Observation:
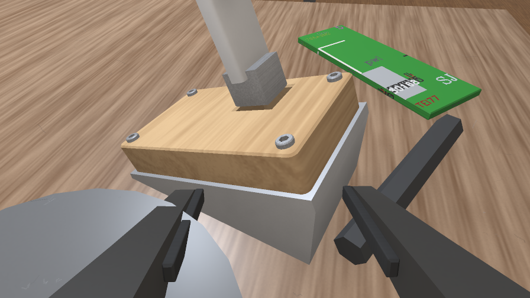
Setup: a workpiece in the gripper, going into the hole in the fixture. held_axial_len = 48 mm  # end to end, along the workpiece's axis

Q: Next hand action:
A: It's lined up and straight, so guide it straight in.
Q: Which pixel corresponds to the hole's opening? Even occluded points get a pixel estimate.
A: [263, 97]
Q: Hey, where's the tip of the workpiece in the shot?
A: [262, 96]
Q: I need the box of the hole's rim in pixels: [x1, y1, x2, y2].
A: [233, 84, 292, 110]
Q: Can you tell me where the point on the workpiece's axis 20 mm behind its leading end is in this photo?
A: [243, 48]
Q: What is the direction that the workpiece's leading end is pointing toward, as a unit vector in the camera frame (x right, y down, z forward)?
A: [0.34, 0.81, 0.48]
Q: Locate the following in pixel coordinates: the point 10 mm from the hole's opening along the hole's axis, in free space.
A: [254, 74]
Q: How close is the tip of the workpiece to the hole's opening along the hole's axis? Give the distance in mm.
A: 0.5 mm
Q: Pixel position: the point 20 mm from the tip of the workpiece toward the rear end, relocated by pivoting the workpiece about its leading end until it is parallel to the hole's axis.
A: [243, 48]
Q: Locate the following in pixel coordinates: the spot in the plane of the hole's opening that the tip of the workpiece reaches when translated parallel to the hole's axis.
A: [262, 97]
